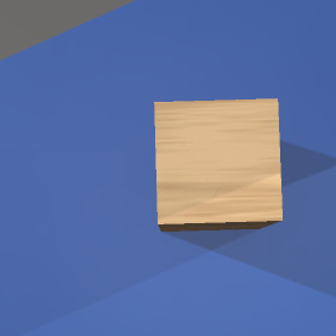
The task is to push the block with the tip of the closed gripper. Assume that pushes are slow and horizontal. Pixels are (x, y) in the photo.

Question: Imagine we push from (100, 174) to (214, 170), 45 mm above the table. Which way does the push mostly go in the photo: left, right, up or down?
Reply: right

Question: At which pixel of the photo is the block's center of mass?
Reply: (212, 172)

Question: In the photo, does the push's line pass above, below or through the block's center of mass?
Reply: Through it

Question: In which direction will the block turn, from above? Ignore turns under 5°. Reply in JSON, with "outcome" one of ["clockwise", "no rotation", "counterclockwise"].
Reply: {"outcome": "no rotation"}
